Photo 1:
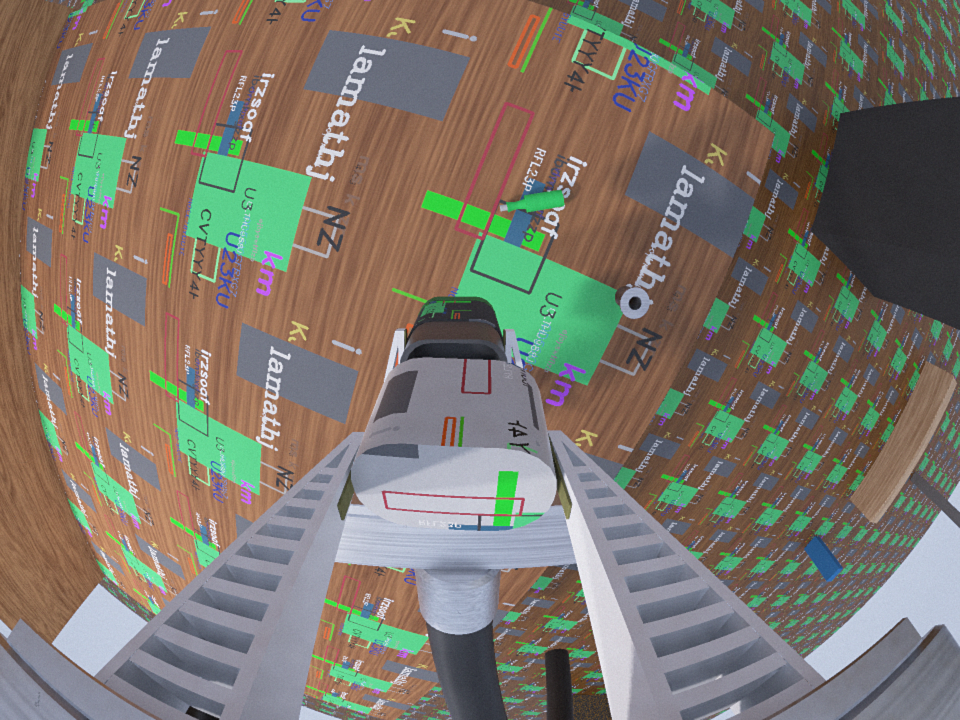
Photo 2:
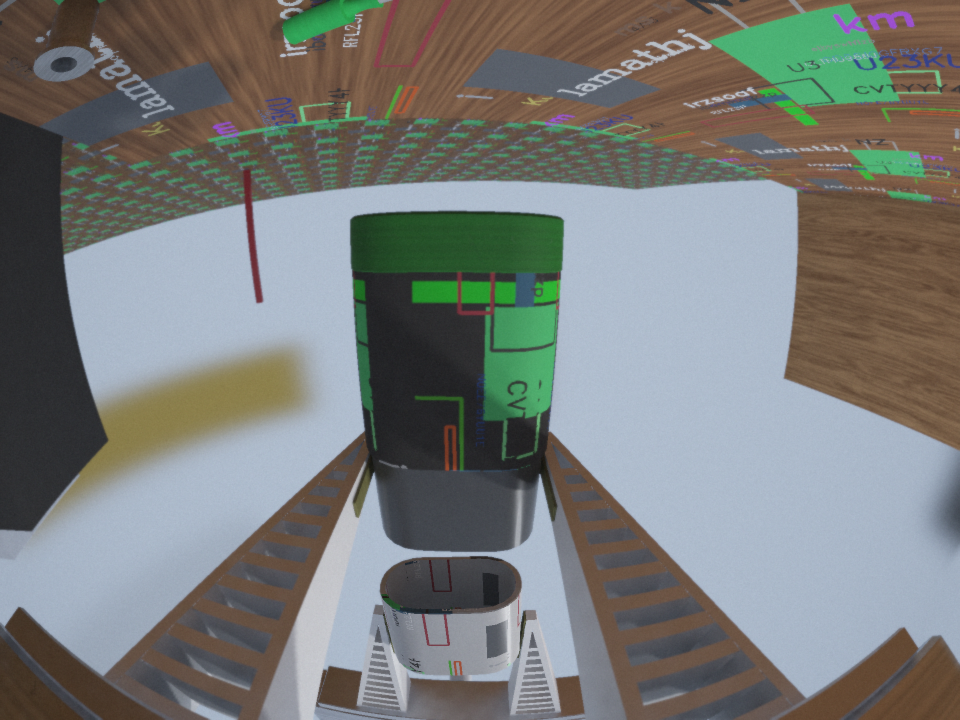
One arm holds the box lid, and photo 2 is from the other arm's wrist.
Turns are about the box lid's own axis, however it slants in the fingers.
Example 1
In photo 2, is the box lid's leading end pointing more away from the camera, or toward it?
toward
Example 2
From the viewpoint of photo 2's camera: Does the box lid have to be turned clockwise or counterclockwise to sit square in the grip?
clockwise
